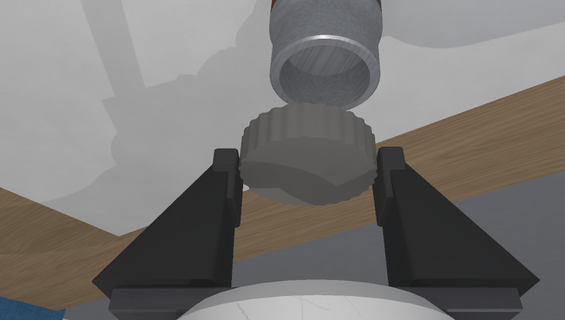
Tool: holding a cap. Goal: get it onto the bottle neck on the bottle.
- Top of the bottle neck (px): (324, 80)
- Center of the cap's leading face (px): (307, 144)
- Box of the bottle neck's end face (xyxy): [271, 38, 377, 113]
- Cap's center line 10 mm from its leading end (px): (307, 171)
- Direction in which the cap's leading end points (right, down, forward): [0.04, -0.85, 0.53]
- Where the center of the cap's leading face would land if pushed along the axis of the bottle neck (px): (310, 94)
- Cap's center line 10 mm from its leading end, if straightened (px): (306, 170)
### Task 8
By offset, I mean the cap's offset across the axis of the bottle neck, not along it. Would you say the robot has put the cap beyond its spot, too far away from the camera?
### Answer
Yes
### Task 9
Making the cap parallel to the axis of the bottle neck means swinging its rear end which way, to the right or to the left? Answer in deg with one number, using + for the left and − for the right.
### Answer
+1.3
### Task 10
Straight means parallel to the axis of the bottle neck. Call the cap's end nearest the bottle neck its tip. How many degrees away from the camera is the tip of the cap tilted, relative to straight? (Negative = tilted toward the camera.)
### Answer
-1.7°
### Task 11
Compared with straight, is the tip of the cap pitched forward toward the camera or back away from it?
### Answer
The tip is pitched forward toward the camera.
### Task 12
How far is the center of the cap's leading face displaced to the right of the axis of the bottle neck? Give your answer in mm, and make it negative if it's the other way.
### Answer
-5
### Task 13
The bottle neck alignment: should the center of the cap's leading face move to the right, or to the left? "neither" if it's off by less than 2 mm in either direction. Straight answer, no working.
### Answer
Right
